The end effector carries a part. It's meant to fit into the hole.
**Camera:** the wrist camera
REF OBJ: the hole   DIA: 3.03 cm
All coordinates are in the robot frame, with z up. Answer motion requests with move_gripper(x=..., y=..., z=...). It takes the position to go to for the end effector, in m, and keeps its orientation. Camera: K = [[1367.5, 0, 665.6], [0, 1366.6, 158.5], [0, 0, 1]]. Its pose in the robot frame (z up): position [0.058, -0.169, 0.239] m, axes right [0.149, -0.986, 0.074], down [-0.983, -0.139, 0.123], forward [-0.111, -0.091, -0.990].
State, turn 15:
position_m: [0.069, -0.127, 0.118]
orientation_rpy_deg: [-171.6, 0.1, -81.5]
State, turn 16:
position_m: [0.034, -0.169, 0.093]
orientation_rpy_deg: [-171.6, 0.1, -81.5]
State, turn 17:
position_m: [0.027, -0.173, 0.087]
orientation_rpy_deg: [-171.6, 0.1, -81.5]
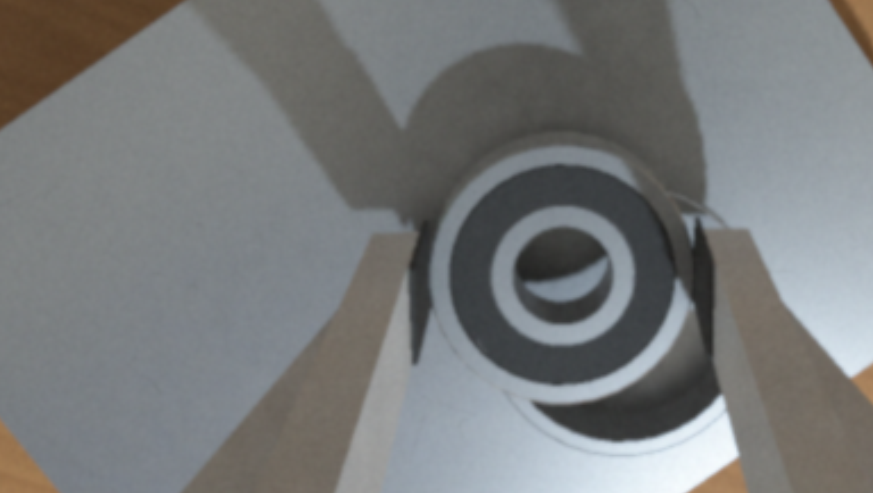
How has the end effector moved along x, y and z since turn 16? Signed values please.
[-0.007, -0.004, -0.006]
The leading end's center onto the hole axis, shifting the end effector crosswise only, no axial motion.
move_gripper(x=0.019, y=-0.182, z=0.087)
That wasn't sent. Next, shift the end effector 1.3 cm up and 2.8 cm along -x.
move_gripper(x=-0.001, y=-0.173, z=0.100)
